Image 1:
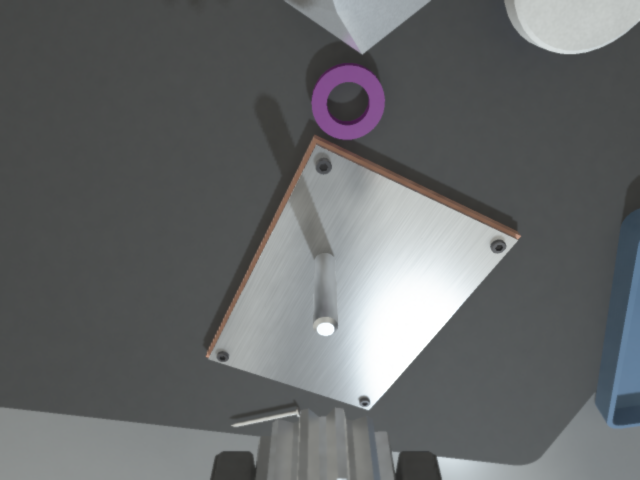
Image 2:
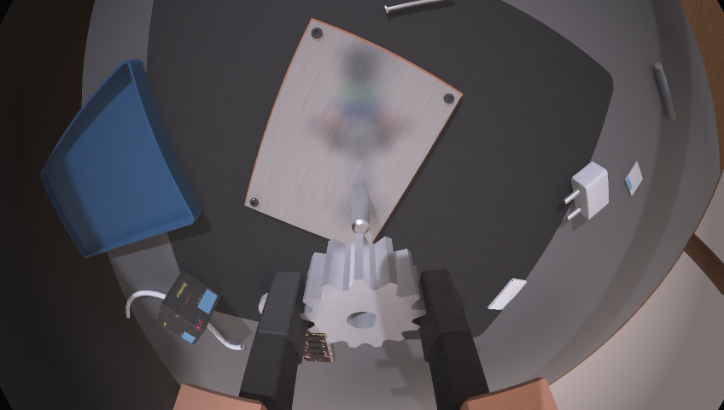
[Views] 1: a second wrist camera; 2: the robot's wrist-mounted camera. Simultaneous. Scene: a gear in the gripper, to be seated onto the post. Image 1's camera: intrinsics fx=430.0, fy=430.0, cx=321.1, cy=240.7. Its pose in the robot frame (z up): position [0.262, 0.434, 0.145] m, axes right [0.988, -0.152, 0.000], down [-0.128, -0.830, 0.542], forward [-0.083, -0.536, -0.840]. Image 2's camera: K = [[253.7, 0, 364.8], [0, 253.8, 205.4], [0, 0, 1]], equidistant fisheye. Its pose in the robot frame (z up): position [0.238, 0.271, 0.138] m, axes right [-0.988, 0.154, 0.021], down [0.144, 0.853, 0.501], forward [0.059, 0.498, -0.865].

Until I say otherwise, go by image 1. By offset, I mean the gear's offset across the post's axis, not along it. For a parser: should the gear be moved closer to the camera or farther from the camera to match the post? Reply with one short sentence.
It should be moved closer to the camera.
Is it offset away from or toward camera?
Away
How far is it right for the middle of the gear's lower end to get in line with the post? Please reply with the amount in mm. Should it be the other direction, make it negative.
0.6
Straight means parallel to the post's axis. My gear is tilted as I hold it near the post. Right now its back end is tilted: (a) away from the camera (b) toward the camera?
b
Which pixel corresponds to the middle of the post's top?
(325, 329)
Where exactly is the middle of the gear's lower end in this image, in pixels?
(324, 450)
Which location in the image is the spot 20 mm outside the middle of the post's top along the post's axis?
(326, 379)
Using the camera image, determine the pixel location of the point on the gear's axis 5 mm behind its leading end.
(325, 469)
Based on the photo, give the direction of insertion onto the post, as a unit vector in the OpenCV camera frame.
[0.00, -0.54, 0.84]
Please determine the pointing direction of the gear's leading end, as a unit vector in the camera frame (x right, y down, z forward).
[-0.01, -0.52, 0.85]
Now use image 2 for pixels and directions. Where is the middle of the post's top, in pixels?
(360, 228)
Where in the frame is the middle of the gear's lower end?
(362, 275)
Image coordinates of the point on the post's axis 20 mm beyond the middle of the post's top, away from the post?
(360, 258)
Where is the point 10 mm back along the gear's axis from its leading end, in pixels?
(362, 300)
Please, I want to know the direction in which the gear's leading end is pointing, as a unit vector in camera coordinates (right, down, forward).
[-0.01, -0.52, 0.85]
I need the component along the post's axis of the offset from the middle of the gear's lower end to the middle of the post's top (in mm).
36.5
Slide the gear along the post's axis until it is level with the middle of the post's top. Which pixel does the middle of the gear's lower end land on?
(361, 214)
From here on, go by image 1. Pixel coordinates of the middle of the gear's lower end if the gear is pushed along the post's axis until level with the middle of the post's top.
(324, 345)
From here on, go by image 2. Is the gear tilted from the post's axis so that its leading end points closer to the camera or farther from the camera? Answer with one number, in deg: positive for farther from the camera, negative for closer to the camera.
-2
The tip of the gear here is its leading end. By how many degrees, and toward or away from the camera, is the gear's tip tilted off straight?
2 degrees, toward the camera.
